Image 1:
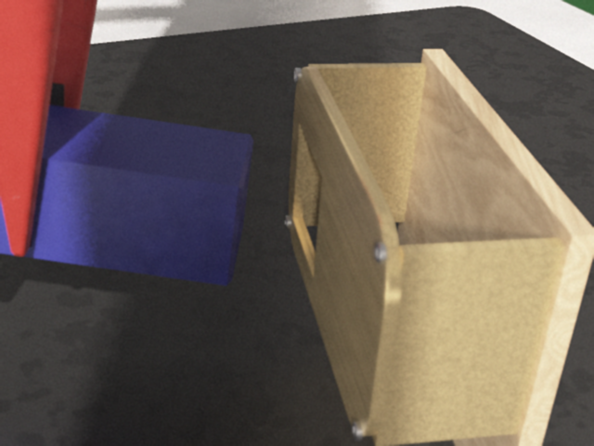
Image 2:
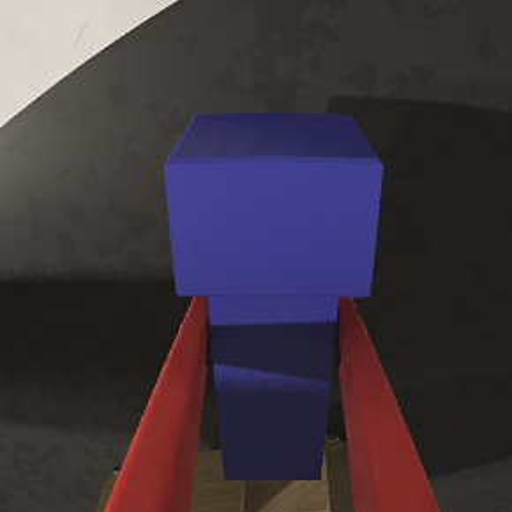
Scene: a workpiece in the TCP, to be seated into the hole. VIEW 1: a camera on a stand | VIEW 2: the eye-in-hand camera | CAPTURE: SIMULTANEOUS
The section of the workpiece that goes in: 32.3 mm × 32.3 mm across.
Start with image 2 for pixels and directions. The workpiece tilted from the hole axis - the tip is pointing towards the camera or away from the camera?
Away
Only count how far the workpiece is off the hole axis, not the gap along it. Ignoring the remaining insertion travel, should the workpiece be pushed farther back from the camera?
No.
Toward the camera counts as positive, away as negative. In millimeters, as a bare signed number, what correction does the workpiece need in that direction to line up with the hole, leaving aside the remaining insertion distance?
2.5
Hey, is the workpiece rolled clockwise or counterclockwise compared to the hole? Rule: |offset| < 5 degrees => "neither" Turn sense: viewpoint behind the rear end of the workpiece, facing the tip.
neither
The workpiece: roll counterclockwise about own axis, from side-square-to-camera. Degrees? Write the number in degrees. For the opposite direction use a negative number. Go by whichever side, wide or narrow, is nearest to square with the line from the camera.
0.0
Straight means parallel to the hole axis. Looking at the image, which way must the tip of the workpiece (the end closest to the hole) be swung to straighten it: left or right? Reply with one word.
right
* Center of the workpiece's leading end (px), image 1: [243, 209]
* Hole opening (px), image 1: [306, 199]
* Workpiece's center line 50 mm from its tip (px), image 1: [71, 184]
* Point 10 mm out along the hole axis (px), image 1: [272, 200]
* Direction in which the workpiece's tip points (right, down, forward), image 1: [0.99, 0.14, 0.02]
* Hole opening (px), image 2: [284, 485]
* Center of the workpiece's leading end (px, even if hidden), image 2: [272, 447]
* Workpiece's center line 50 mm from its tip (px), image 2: [273, 334]
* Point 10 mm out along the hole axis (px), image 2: [278, 468]
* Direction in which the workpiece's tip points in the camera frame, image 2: [0.00, 0.84, 0.54]
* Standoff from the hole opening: 18.5 mm
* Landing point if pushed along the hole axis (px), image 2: [284, 480]
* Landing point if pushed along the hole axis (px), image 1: [305, 206]
